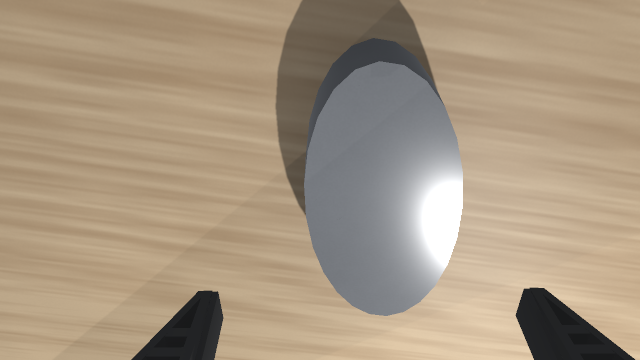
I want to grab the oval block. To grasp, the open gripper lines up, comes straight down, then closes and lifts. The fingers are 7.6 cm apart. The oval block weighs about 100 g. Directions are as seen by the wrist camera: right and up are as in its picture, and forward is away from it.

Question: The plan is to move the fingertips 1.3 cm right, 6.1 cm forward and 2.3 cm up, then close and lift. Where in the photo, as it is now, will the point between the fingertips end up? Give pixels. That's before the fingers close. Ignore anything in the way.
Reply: (387, 203)

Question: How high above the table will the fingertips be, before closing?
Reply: 1.4 cm

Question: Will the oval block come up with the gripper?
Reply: Yes
